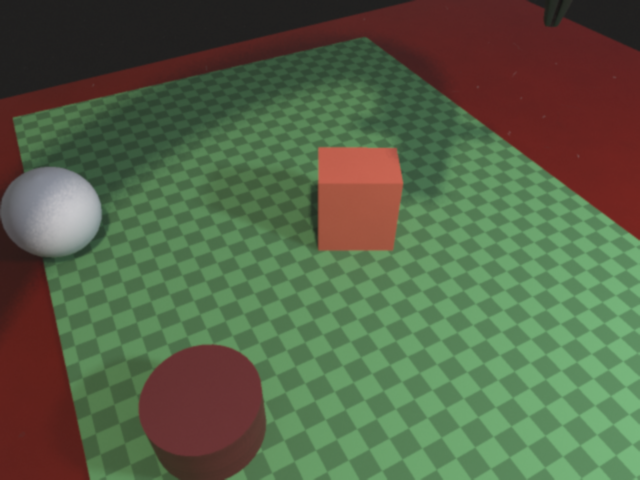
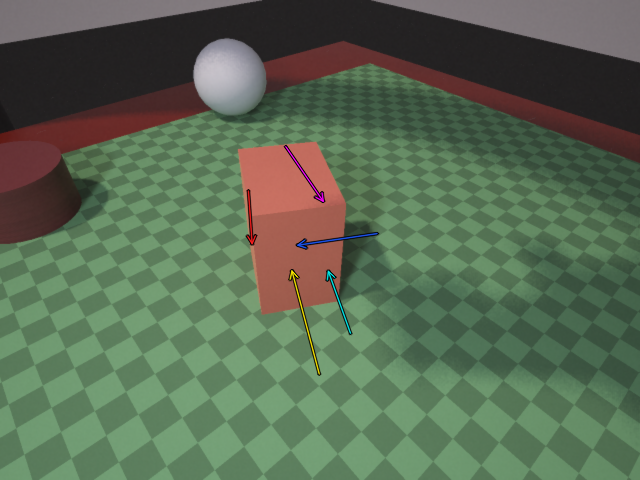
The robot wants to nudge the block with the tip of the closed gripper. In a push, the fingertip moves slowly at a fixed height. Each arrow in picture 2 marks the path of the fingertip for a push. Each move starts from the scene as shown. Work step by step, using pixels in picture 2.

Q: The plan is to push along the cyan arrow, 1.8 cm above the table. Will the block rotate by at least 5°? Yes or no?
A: Center of mass: [289, 227]
Path: [350, 333] to [328, 271]
Looking along the push, its line passes 1.7 cm right of the center of mass.
Pushing on the right turns it counterclockwise.
Answer: Yes

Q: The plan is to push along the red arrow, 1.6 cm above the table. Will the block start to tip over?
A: Center of mass: [289, 227]
Path: [248, 190] to [252, 243]
The push is 1.6 cm up, and the edge of the base is 3.0 cm past the center of mass.
Tipping takes table friction over about 1.9, and most tables have less.
Answer: No.
